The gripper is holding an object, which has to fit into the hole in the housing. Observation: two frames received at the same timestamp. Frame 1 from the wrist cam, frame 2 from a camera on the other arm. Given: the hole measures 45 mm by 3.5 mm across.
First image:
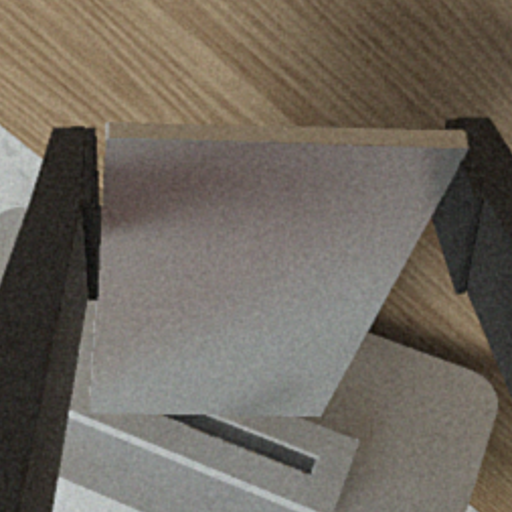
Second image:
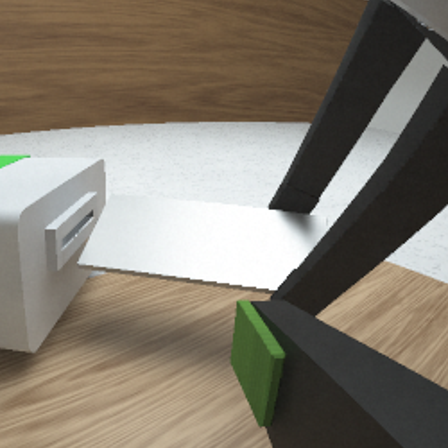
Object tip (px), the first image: [205, 408]
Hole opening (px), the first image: [204, 422]
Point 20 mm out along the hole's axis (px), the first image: [206, 380]
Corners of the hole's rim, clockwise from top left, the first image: [103, 372], [316, 457], [310, 474], [96, 387]
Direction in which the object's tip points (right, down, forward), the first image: [-0.04, 0.49, 0.87]
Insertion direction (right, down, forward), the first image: [0.05, 0.51, 0.86]
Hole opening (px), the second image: [79, 227]
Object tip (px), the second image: [95, 228]
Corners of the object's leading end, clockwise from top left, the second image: [110, 193], [111, 198], [77, 268], [76, 263]
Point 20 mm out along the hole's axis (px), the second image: [126, 230]
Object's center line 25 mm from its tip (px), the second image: [154, 234]
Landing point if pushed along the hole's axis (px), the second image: [79, 227]
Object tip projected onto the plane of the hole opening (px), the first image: [204, 421]
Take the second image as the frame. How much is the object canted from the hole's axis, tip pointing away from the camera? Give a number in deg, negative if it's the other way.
5
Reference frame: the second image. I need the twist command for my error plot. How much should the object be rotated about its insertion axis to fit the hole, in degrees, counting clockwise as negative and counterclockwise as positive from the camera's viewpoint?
-24°
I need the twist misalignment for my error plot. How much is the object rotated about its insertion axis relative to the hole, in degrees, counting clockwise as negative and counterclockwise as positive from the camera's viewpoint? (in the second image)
24°
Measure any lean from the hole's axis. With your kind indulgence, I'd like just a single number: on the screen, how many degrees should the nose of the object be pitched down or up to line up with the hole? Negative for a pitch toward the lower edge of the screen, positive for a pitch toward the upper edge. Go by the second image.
-2°
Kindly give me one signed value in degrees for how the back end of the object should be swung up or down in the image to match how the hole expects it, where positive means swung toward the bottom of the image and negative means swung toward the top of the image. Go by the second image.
-2°
